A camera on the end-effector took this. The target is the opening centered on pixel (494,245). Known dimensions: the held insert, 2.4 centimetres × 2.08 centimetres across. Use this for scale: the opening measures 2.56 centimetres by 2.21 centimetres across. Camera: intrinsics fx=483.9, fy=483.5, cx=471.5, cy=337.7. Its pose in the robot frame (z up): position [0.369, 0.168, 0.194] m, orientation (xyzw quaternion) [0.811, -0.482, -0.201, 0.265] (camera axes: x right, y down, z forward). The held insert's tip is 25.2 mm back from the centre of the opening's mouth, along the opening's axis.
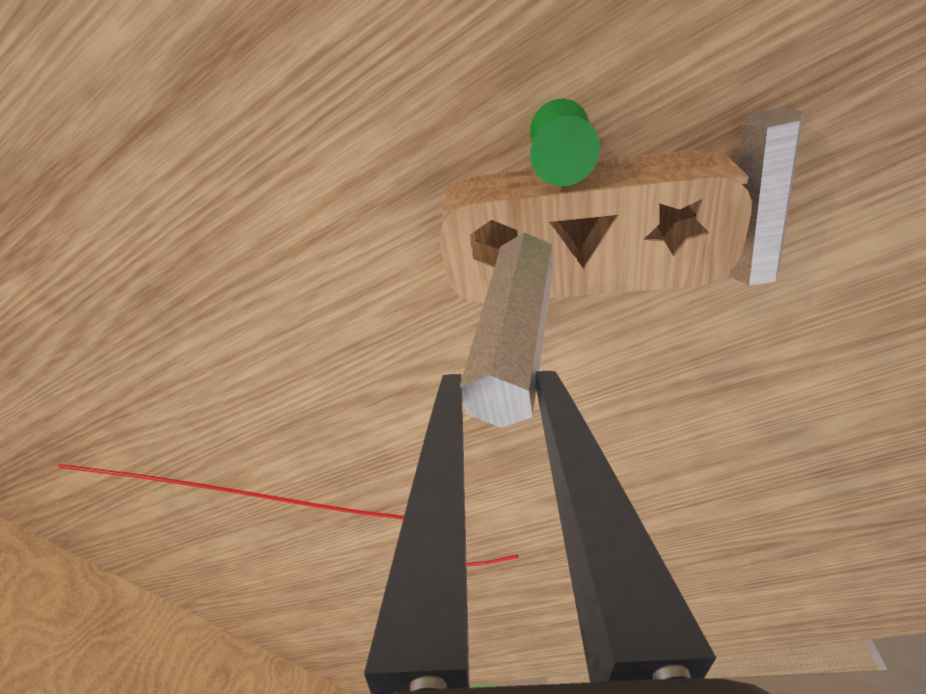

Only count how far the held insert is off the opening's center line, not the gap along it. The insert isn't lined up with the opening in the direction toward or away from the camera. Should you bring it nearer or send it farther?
Farther
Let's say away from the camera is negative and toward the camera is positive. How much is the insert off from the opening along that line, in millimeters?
+7 mm
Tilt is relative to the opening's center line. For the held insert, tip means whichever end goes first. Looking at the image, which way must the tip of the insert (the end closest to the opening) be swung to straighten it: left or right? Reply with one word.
left
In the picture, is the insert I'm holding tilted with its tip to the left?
No
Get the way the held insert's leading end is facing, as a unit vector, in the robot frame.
[0.13, -0.08, -0.99]
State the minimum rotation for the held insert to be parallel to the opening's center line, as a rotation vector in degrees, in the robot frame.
[5, 8, 0]
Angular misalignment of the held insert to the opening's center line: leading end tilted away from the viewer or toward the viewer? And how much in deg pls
5 deg toward
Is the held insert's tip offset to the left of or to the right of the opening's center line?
Right
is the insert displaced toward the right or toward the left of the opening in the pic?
toward the right
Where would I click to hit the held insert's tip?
(527, 257)
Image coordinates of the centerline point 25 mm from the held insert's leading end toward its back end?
(519, 294)
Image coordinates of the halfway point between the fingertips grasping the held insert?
(498, 378)
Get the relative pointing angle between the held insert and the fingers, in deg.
16
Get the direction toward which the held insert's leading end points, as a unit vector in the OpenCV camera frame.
[0.20, -0.67, 0.71]
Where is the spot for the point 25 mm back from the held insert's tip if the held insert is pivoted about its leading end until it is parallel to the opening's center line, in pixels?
(528, 290)
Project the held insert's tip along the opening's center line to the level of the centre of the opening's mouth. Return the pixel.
(526, 230)
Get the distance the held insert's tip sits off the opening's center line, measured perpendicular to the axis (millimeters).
16
